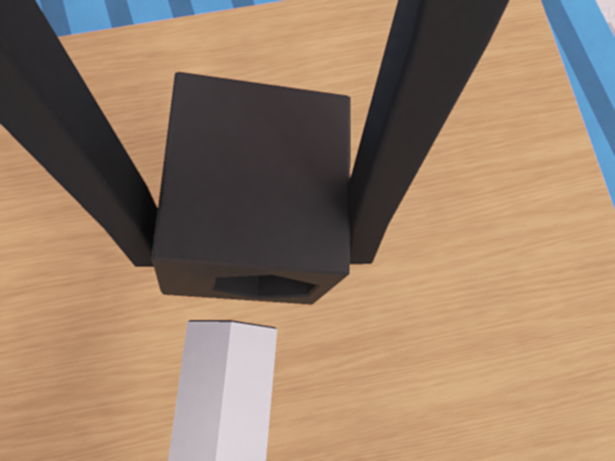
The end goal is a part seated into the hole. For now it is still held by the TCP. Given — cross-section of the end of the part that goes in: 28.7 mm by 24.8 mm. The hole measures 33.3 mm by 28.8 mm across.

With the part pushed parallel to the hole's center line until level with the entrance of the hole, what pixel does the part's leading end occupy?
(236, 287)
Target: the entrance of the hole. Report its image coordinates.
(264, 287)
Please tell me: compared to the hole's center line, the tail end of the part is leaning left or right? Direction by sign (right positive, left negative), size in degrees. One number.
-2
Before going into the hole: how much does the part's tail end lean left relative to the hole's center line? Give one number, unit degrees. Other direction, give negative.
+2
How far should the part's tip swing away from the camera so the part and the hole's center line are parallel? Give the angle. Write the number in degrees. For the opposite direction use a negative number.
+1
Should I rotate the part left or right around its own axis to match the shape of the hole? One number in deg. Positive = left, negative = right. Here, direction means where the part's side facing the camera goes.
-6
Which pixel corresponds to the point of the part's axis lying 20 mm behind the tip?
(225, 398)
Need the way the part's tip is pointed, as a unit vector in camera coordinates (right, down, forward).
[0.07, -0.95, 0.30]
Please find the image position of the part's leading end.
(233, 326)
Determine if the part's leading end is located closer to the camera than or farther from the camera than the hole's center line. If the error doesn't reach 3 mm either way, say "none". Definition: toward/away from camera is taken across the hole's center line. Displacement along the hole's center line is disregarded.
none
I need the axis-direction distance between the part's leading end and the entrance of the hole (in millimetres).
11.5
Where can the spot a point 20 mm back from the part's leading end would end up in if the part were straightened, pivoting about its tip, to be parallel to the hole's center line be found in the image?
(228, 398)
